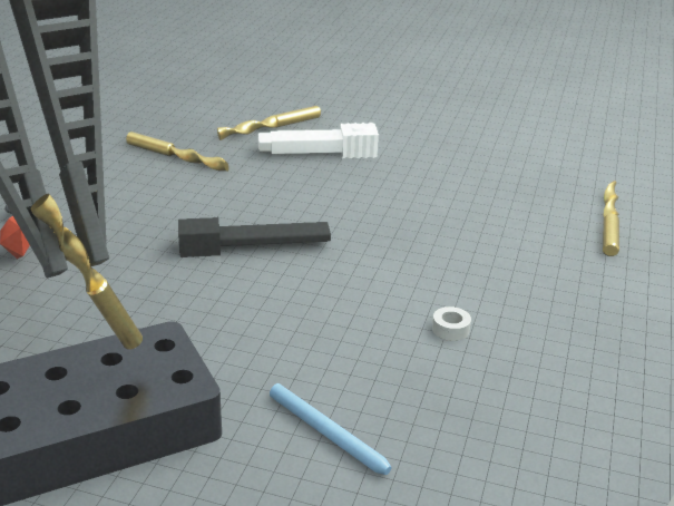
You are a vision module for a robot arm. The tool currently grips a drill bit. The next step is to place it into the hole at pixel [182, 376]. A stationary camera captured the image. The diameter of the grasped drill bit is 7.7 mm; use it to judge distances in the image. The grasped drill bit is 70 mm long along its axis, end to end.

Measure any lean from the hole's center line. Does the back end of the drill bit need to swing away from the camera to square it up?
Yes

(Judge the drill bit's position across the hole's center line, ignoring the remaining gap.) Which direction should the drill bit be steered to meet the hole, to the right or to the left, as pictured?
It should be steered to the right.

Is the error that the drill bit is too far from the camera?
Yes

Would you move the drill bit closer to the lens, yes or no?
Yes

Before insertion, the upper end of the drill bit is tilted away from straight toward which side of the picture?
Left

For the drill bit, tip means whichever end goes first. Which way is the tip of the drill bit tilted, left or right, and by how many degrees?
Right, 19 degrees
